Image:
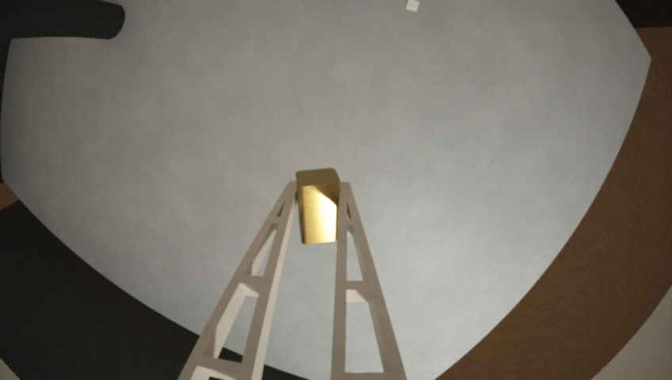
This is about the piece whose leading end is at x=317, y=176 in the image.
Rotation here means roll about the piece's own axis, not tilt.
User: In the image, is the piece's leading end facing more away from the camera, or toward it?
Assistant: Toward

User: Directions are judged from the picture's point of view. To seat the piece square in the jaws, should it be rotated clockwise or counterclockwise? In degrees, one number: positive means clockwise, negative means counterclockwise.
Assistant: 15
